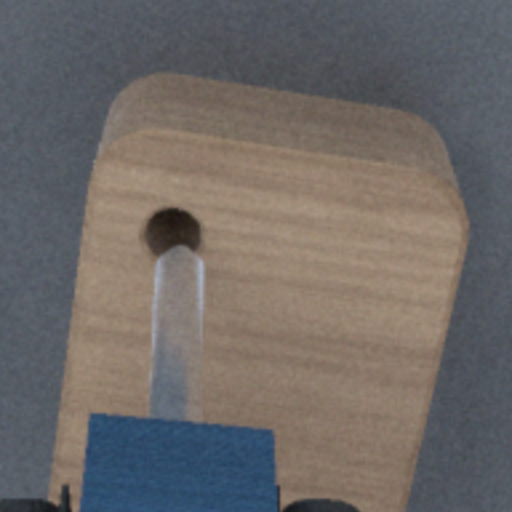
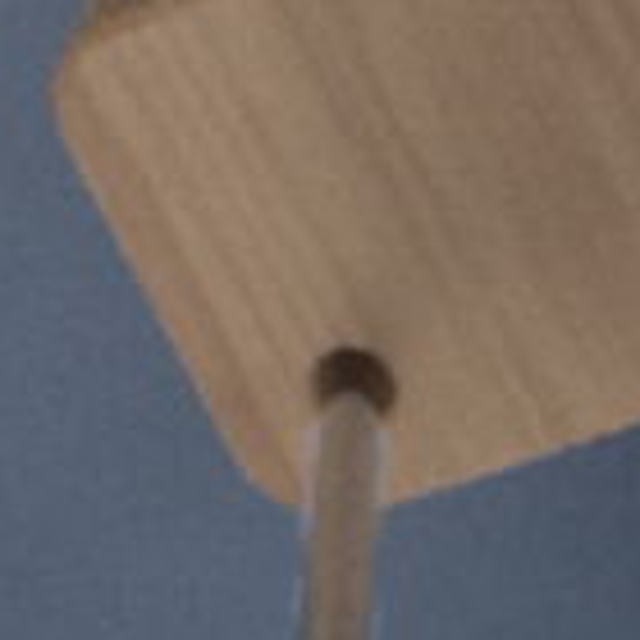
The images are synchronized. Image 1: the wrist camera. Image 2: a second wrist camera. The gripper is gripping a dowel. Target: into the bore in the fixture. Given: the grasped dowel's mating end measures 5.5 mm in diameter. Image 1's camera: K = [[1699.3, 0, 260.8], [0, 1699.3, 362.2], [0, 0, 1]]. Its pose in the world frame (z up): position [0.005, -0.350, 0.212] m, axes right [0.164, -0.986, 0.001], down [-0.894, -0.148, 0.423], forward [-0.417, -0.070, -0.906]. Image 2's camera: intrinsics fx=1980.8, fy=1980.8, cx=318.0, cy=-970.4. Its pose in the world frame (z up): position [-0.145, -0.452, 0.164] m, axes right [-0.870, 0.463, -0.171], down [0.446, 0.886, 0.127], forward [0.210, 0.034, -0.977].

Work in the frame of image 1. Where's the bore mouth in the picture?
(172, 236)
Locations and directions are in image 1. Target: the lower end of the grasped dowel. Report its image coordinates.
(180, 255)
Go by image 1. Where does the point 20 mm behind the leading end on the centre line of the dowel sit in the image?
(177, 348)
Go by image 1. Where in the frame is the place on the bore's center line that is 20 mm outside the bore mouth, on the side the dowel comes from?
(164, 303)
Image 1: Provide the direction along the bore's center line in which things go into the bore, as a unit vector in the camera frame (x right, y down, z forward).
[0.00, -0.42, 0.91]
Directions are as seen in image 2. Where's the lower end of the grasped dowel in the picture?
(351, 407)
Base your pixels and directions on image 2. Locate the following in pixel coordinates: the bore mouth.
(353, 391)
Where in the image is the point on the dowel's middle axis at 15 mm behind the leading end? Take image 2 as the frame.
(339, 562)
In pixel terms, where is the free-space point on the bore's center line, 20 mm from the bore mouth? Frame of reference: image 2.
(308, 624)
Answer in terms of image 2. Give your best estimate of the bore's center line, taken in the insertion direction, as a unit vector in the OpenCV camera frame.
[0.17, -0.13, 0.98]
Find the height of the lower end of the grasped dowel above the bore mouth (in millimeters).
3 mm
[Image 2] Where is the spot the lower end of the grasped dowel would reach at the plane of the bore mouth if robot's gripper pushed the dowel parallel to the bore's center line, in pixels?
(357, 375)
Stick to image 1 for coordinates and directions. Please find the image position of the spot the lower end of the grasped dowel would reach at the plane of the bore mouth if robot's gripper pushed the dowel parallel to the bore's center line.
(181, 245)
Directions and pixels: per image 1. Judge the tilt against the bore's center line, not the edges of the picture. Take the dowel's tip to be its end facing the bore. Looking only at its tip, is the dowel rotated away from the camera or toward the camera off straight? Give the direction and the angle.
Toward the camera, 8.1°
